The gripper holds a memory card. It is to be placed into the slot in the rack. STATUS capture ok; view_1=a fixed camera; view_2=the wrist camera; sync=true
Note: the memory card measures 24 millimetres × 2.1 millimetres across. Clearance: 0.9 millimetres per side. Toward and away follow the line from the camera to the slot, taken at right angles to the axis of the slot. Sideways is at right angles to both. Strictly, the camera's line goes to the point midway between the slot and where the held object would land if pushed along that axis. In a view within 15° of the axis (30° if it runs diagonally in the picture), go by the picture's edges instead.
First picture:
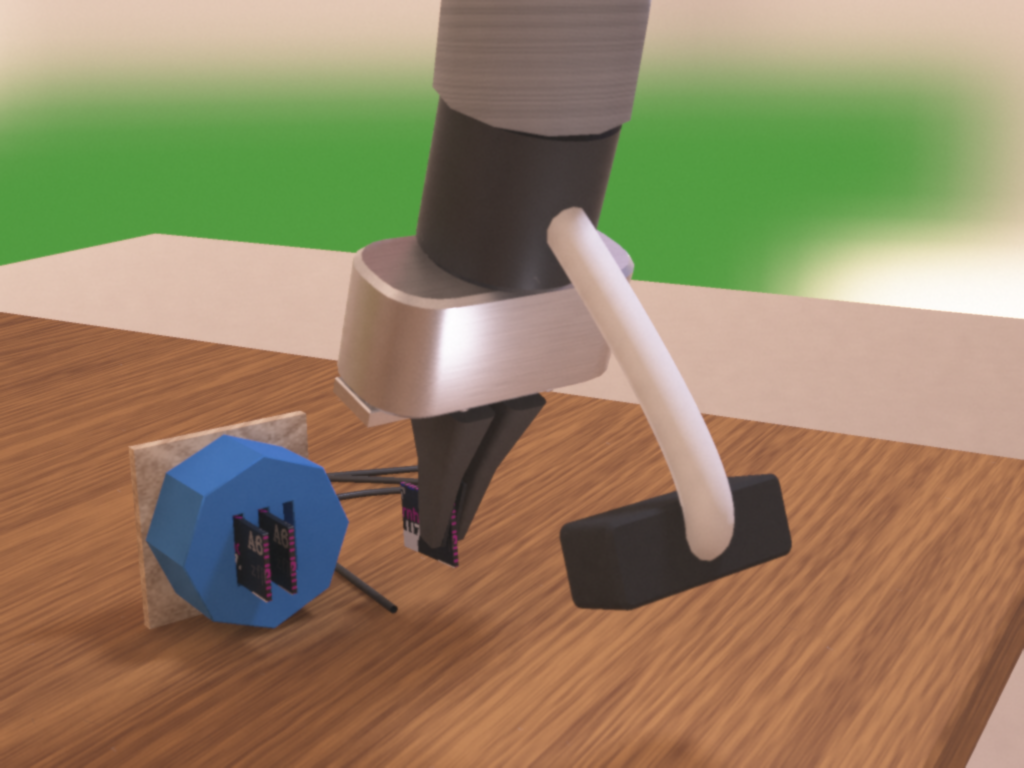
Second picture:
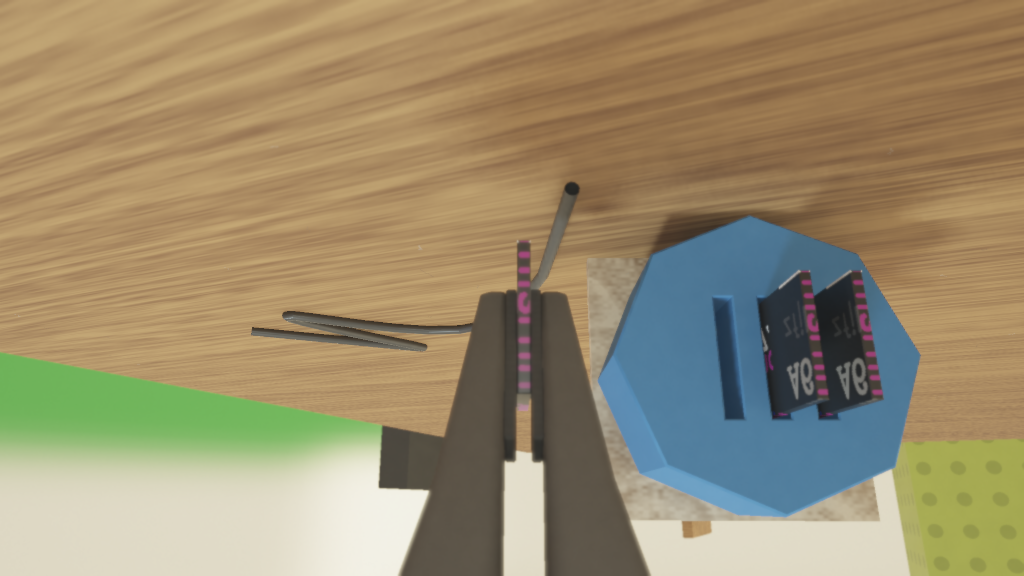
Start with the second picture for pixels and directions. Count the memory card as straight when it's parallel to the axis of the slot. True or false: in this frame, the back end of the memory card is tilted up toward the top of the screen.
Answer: False

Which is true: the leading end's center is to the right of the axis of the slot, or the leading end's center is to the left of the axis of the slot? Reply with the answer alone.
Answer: Left
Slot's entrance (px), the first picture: (290, 537)
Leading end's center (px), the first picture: (404, 513)
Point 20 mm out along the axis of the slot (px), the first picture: (319, 554)
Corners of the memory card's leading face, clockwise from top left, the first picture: (399, 482), (404, 481), (409, 544), (404, 545)
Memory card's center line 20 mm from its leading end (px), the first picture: (435, 526)
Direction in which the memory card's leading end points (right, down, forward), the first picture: [-0.60, -0.15, 0.78]
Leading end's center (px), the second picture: (522, 349)
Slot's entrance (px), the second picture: (728, 355)
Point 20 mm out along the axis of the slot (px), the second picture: (762, 331)
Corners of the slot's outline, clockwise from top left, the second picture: (713, 297), (731, 297), (745, 418), (725, 418)
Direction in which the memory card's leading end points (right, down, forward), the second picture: [0.01, 0.26, 0.97]
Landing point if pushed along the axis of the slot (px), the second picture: (522, 356)
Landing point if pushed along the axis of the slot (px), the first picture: (394, 508)

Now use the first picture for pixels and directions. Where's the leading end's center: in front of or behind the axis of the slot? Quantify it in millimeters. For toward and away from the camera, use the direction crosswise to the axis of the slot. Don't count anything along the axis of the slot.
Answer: 33.9 mm behind

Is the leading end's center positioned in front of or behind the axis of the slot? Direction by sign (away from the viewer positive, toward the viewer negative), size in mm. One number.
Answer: 33.9

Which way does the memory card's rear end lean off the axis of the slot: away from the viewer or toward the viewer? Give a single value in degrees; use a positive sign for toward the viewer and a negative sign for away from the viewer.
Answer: 2

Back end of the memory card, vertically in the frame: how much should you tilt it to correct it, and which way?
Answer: 2°, down

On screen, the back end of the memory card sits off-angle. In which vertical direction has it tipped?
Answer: Up
